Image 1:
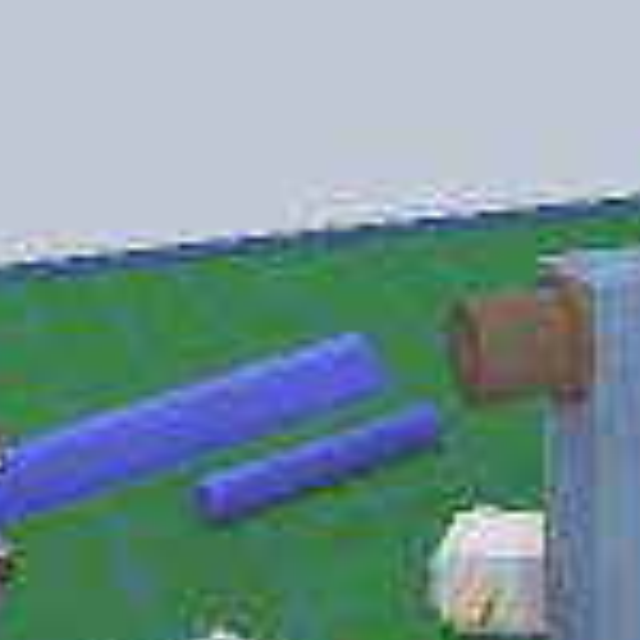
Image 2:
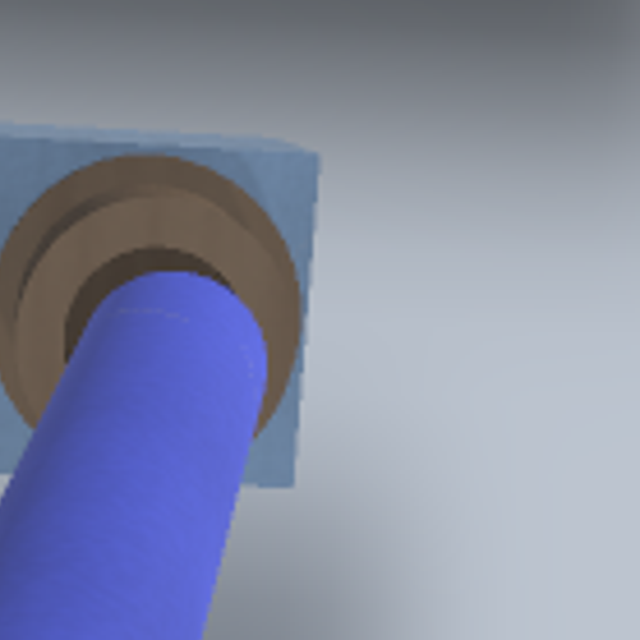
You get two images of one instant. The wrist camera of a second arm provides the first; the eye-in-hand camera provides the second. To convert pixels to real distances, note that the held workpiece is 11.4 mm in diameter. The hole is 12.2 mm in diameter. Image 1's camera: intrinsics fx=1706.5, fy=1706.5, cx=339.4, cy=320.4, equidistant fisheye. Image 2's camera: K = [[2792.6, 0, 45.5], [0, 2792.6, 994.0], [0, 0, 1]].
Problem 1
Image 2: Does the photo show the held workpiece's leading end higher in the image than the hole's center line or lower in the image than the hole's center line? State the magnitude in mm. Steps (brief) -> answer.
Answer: Tip at (172, 366), hole at (155, 341)
Gap along the axis ≈ 17.4 mm
Pushed straight in, it lands at (159, 337)
Its miss has a component of 4.0 px toward the top of the picture
Scale that way ≈ 15.48 px/mm
Offset = 4.0 / 15.48 = 0.3 mm
So: 0.3 mm higher
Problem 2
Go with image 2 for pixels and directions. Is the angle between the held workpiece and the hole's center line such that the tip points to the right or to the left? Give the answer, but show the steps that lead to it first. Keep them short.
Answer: Tip at (172, 366)
30 mm back along its center line: (116, 518)
If it were straight, that would be at (203, 431)
The difference has a component of 86.0 px to the left
At about 19.87 px/mm, that's 86.0 / 19.87 = 4.3 mm
Its tail end leans asin(4.3 / 30) = 8° that way, so its tip points to the right
So: right
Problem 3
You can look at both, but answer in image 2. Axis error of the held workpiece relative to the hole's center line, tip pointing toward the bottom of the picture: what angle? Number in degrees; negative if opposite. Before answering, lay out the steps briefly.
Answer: Tip at (172, 366)
30 mm back along its center line: (116, 518)
If it were straight, that would be at (203, 431)
The difference has a component of 88.8 px toward the bottom of the picture
At about 20.01 px/mm, that's 88.8 / 20.01 = 4.4 mm
Its tail end leans asin(4.4 / 30) = 8° that way, so its tip points toward the top of the picture
So: -8
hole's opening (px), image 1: (463, 353)
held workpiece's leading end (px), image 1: (363, 365)
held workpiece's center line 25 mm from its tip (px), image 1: (224, 411)
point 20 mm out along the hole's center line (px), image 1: (348, 368)
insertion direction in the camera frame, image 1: [0.96, -0.12, 0.26]
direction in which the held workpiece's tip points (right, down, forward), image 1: [0.89, -0.29, 0.36]
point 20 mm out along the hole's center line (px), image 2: (170, 375)
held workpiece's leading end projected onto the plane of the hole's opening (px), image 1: (462, 351)
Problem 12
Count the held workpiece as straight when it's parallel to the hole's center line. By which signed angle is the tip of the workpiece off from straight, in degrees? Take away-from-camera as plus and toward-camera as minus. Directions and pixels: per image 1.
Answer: +6°
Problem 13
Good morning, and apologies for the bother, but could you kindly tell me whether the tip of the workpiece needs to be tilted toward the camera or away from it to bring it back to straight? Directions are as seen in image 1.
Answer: Toward
